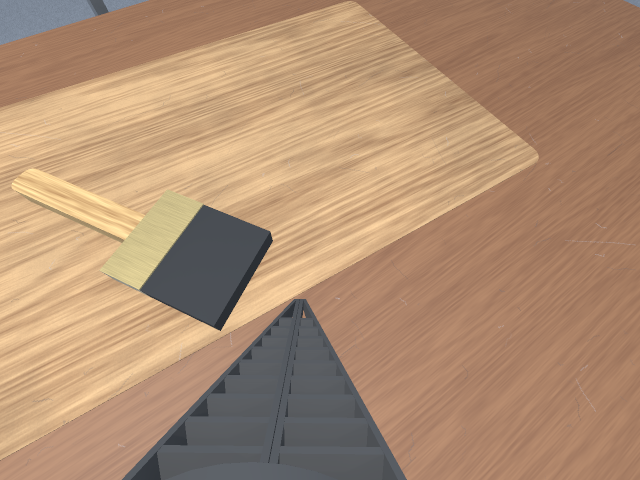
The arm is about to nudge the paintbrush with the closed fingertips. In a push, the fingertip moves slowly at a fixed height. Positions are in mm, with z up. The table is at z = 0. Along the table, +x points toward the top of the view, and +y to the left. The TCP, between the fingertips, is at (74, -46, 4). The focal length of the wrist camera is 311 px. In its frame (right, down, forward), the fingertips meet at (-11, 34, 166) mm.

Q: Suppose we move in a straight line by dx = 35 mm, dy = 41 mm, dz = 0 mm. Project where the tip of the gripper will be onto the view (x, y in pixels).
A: (231, 244)

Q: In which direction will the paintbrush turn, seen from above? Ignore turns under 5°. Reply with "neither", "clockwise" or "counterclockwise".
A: counterclockwise
